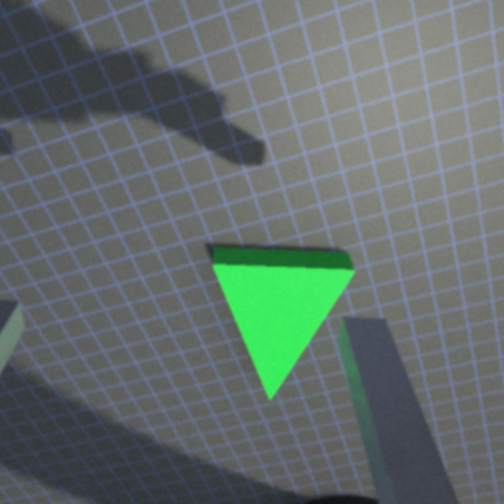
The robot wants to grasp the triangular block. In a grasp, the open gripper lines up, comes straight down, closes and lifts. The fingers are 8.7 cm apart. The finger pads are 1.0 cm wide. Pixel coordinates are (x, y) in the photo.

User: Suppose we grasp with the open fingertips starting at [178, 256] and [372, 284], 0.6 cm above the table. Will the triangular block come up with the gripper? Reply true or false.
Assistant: true
